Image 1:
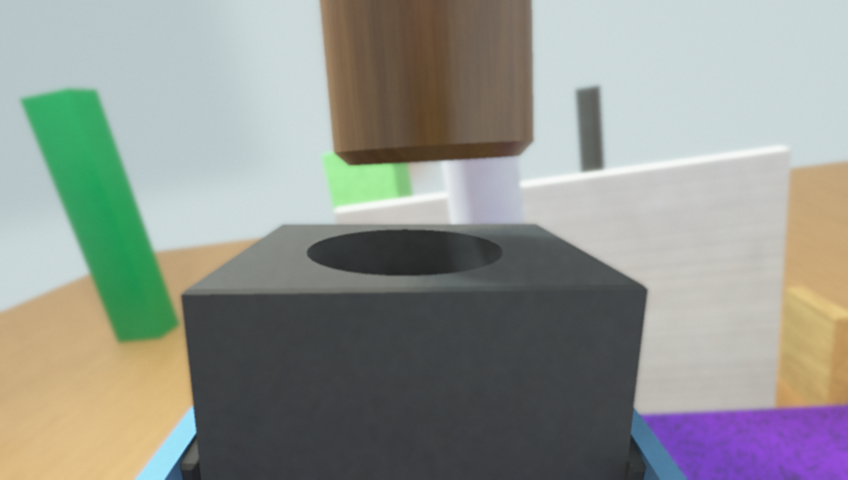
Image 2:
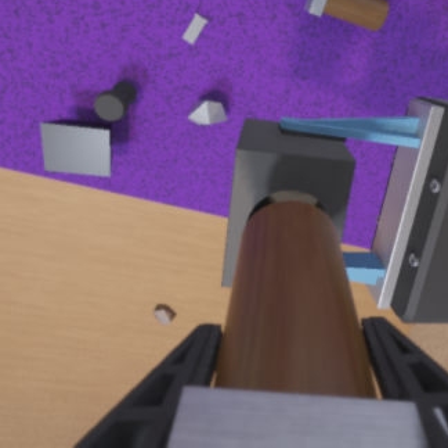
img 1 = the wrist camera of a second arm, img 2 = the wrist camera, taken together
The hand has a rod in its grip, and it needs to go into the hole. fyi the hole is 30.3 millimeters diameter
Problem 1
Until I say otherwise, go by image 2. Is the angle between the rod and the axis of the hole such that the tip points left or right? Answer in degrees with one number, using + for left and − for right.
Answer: -2

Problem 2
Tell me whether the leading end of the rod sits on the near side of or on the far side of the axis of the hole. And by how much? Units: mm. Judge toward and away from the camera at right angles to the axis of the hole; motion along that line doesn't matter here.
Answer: near side, 4.4 mm

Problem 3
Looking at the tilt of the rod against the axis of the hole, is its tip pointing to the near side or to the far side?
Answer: near side

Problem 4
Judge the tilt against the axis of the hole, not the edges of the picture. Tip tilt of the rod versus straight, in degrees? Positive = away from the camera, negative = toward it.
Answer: -3°
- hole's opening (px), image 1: (405, 247)
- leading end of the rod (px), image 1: (433, 160)
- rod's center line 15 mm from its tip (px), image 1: (428, 58)
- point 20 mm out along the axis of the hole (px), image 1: (405, 116)
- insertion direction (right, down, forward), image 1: [-0.01, 0.98, 0.20]
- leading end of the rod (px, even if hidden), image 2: (289, 240)
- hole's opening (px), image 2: (288, 230)
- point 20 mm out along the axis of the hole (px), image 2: (292, 266)
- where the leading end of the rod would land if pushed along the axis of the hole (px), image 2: (287, 219)
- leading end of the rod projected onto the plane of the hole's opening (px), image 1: (432, 246)

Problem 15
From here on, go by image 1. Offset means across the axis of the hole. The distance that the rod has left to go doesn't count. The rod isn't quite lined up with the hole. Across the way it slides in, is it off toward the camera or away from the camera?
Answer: away

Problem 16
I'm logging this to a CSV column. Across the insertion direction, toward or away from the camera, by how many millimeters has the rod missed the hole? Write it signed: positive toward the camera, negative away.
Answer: -1.1
